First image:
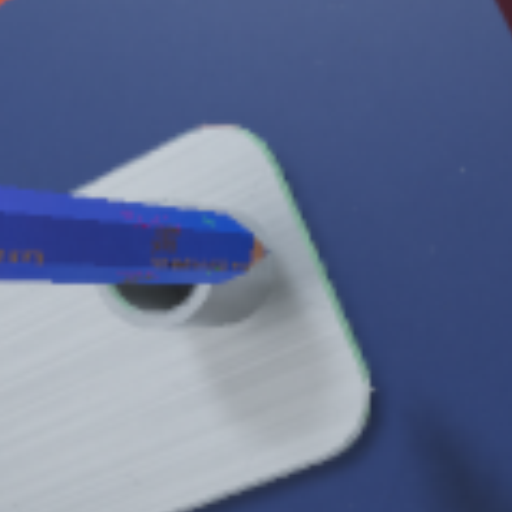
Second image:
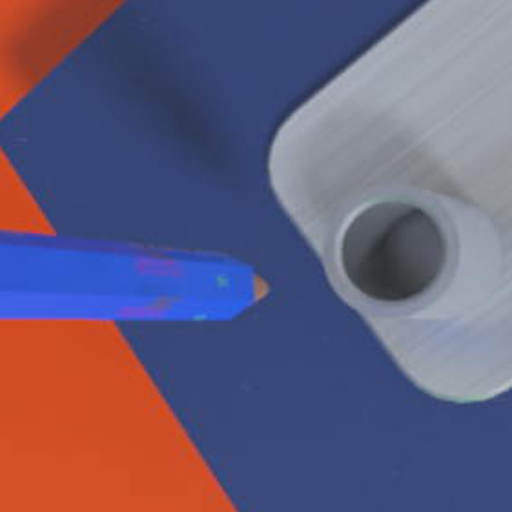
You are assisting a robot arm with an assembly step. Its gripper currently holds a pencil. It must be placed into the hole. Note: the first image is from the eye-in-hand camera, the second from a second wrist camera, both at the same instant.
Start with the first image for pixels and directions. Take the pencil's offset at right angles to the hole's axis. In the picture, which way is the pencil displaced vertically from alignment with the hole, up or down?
Up
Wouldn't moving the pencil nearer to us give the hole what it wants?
No
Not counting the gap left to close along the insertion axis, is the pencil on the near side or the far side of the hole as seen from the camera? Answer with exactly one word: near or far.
near
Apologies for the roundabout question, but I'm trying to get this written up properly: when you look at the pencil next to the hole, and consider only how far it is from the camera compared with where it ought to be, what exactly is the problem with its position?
It's too close to the camera
